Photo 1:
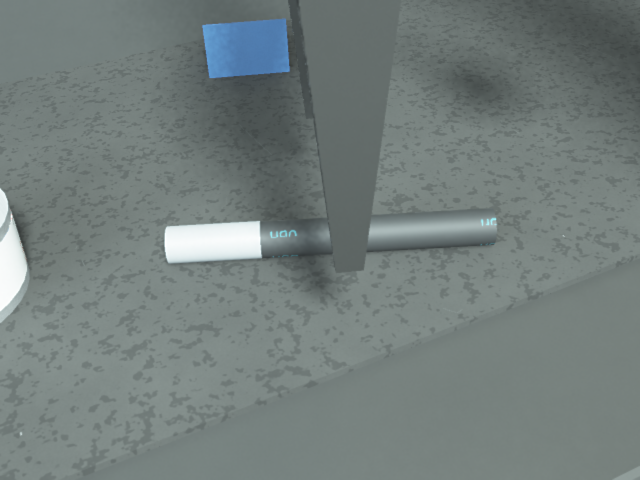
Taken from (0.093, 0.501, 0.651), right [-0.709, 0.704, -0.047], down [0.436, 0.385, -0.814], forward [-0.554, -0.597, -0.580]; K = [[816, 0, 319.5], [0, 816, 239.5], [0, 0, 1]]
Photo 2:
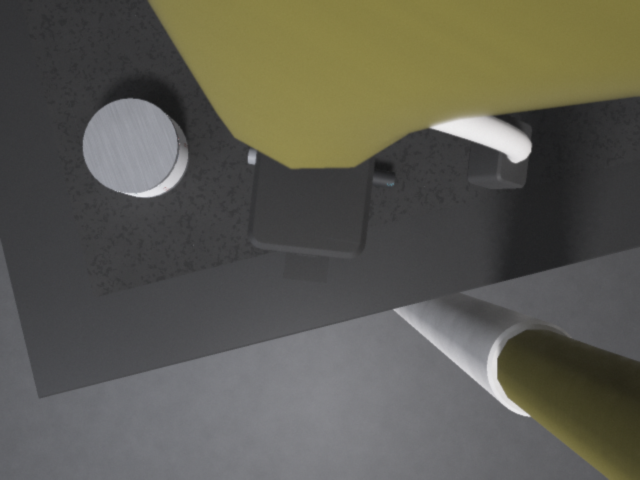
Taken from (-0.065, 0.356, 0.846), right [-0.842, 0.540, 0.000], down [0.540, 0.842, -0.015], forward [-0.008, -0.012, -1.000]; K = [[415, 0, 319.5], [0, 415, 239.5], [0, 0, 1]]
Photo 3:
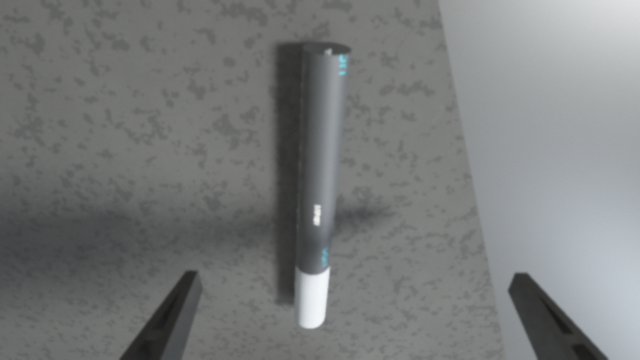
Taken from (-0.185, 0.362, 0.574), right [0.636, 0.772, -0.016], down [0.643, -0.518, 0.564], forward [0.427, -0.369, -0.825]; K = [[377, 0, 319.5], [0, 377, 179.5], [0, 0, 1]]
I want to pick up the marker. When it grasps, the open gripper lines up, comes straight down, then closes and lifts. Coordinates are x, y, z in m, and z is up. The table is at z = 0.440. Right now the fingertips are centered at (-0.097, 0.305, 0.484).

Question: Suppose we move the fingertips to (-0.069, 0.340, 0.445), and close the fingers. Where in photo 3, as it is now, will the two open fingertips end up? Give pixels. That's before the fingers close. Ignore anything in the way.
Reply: (327, 209) and (579, 210)

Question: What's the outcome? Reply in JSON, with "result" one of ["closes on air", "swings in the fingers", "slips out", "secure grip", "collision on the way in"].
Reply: {"result": "collision on the way in"}
